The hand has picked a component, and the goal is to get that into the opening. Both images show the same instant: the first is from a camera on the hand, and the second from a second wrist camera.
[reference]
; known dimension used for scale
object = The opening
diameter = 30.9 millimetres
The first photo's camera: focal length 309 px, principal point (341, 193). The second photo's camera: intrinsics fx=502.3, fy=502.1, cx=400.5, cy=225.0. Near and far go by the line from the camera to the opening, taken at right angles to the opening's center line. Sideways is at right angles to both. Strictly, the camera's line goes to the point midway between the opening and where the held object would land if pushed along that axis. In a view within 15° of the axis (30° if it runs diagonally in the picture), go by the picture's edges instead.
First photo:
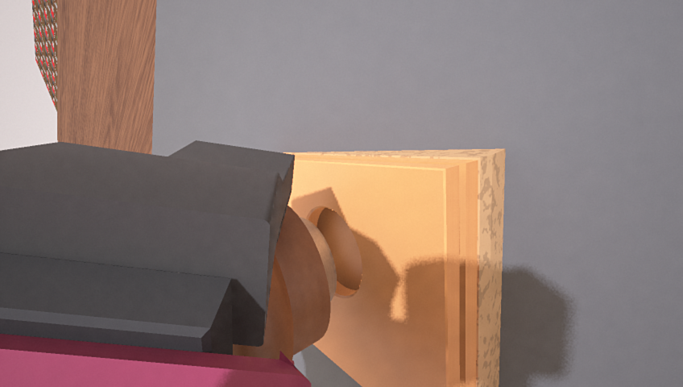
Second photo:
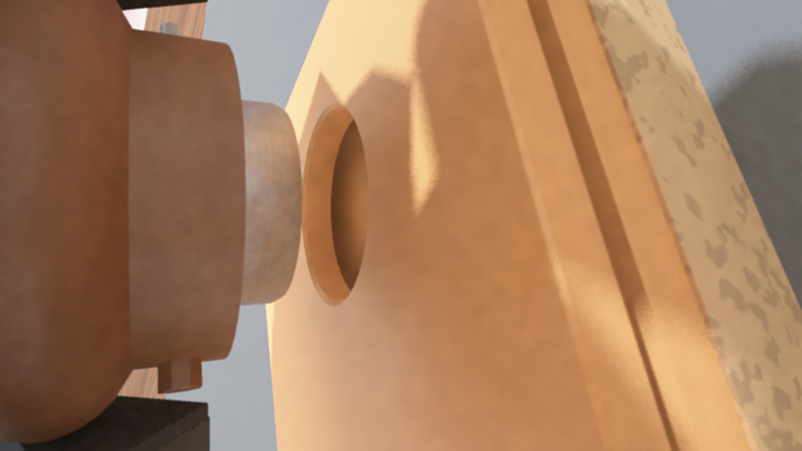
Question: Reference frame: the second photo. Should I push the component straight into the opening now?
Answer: Yes. It's lined up and straight, so slide it straight in.
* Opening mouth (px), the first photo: (329, 252)
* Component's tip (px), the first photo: (309, 260)
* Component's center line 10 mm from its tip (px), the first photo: (281, 271)
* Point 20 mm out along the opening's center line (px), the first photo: (276, 273)
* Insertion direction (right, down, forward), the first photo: [0.77, -0.20, 0.61]
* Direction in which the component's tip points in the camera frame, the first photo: [0.77, -0.20, 0.61]
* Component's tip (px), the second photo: (276, 204)
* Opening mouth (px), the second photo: (329, 205)
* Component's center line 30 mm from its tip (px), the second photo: (38, 199)
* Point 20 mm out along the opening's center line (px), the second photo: (195, 202)
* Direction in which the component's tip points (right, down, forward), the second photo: [0.89, 0.00, 0.45]
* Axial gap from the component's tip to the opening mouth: 8 mm
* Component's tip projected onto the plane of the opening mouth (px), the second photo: (329, 205)
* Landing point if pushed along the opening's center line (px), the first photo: (329, 252)
